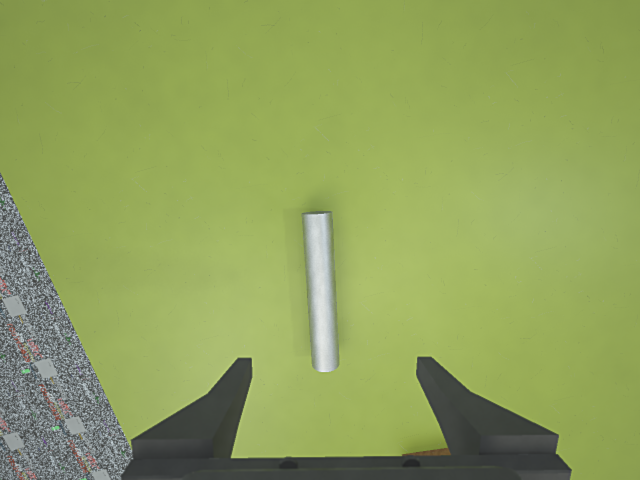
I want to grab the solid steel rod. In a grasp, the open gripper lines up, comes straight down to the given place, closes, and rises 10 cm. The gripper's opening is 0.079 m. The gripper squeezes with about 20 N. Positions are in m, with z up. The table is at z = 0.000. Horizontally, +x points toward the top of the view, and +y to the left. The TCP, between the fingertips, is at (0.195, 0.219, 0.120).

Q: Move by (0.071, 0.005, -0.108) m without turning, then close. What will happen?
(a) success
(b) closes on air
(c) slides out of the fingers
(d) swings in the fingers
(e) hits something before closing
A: b

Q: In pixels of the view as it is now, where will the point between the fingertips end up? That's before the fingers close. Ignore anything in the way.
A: (320, 201)

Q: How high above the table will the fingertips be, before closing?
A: 0.012 m

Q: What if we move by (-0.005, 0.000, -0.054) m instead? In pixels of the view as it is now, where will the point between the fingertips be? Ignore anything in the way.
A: (329, 323)

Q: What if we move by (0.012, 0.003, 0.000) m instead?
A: (327, 344)
